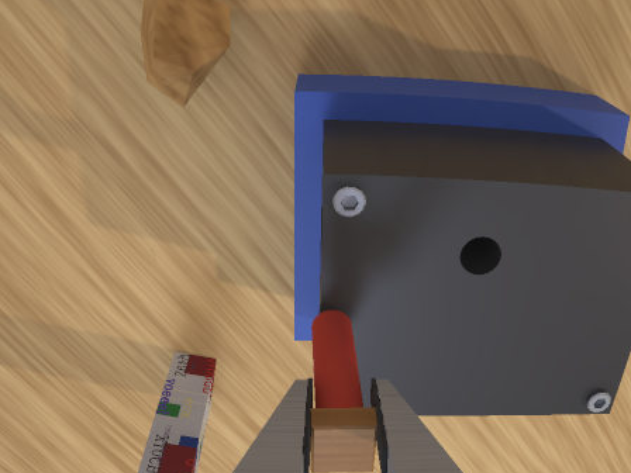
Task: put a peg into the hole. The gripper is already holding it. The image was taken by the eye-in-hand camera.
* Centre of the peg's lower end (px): [331, 327]
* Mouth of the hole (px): [480, 256]
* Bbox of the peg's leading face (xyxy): [311, 310, 351, 344]
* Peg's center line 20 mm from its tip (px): [336, 379]
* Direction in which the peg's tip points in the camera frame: [-0.05, -0.54, 0.84]
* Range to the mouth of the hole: 14.6 cm
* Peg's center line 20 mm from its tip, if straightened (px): [332, 380]
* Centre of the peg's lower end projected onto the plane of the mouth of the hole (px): [331, 322]

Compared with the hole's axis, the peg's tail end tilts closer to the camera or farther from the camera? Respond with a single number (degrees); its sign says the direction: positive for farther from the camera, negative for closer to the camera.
0

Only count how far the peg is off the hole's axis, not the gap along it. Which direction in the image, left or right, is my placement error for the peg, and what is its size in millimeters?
Left, 36.7 mm

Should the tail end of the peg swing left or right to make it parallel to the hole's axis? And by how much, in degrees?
2° left

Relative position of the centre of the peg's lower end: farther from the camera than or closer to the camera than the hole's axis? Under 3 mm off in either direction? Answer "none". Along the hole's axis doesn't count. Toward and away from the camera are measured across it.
Farther
